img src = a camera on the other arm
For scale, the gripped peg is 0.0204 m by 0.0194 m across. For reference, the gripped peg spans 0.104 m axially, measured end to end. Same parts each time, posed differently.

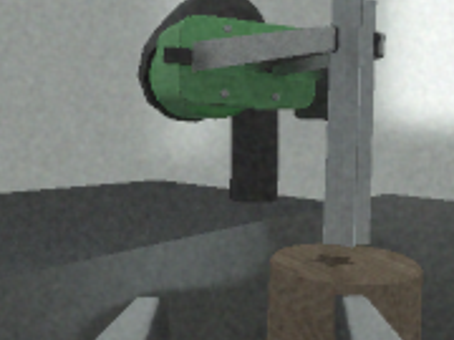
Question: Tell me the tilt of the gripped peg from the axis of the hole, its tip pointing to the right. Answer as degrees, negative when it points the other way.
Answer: 0
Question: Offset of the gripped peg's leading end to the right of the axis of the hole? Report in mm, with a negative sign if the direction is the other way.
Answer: 4.0
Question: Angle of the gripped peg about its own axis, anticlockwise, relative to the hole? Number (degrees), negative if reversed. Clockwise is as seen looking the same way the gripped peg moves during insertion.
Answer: 25
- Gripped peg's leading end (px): (343, 242)
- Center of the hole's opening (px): (333, 260)
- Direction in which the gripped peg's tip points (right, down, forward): [-0.04, 0.99, -0.10]

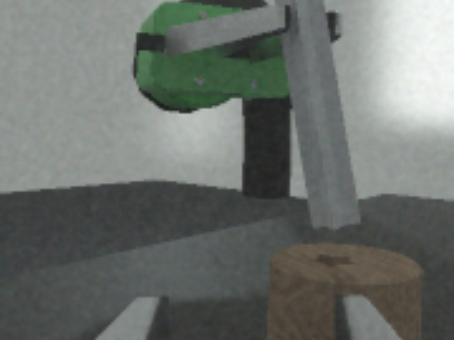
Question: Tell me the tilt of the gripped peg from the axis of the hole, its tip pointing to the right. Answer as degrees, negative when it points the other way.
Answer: 12
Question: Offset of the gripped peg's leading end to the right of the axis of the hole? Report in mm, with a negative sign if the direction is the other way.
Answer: 1.3
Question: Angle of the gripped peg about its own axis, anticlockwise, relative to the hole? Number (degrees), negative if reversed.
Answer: -3
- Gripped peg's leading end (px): (337, 222)
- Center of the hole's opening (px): (333, 260)
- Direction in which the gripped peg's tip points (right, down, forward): [0.17, 0.99, -0.01]

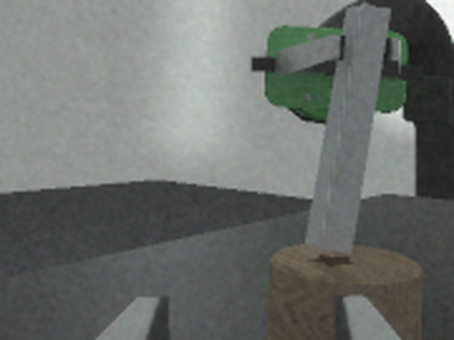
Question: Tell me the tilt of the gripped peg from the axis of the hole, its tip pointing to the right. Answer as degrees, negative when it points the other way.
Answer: -8
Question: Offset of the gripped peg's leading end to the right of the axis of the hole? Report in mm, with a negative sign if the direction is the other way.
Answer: -1.3
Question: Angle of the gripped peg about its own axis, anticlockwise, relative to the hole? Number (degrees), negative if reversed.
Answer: -15
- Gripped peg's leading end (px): (330, 248)
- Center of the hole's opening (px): (333, 260)
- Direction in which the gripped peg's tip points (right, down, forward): [-0.19, 0.96, -0.20]

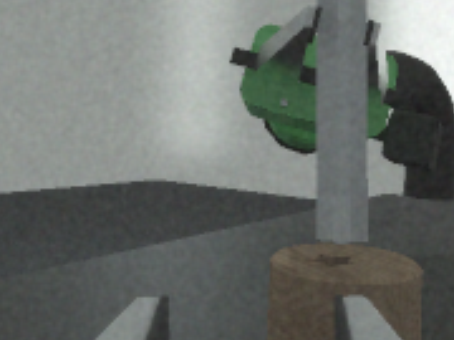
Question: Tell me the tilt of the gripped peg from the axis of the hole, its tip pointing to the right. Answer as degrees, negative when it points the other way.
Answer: 2
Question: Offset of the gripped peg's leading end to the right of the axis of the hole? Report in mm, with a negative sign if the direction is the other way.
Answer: 3.5
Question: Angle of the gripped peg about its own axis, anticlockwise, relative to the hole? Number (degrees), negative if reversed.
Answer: -3
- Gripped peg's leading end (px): (342, 239)
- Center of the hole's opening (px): (333, 260)
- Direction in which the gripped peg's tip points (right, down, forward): [-0.01, 1.00, -0.09]

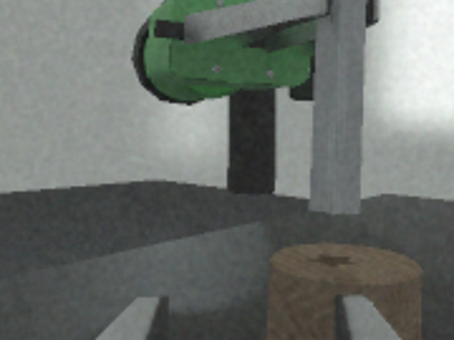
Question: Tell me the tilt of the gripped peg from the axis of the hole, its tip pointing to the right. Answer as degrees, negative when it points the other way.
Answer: 0
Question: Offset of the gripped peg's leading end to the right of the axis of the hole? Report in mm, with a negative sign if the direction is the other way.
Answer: 0.0
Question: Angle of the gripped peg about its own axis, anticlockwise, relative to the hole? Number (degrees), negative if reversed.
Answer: 0
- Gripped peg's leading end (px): (335, 210)
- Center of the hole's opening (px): (333, 260)
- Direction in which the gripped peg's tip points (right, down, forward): [-0.04, 0.99, -0.10]

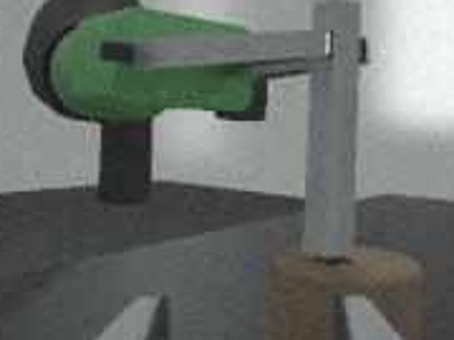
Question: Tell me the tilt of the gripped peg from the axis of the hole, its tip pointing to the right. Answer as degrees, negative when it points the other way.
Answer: 0
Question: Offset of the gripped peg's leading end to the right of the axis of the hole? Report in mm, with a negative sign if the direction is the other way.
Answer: -2.0
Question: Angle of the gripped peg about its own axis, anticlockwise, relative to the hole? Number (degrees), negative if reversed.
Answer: -1
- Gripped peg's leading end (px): (328, 252)
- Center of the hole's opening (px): (333, 260)
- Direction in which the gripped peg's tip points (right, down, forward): [-0.04, 0.99, -0.10]
